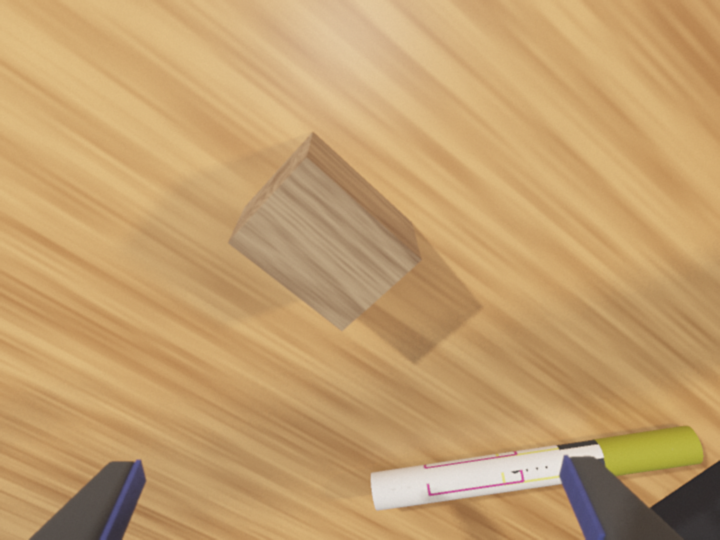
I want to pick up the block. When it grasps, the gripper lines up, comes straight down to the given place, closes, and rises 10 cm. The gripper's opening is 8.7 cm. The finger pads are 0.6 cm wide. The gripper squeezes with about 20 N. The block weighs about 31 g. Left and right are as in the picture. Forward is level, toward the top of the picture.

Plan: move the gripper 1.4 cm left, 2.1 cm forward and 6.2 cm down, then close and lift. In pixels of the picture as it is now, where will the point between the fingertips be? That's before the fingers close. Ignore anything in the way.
(302, 248)

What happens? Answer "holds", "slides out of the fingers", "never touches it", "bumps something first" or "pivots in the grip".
never touches it

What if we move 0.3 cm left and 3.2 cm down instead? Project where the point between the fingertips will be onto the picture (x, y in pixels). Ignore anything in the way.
(340, 371)

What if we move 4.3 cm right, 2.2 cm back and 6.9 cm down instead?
(477, 353)
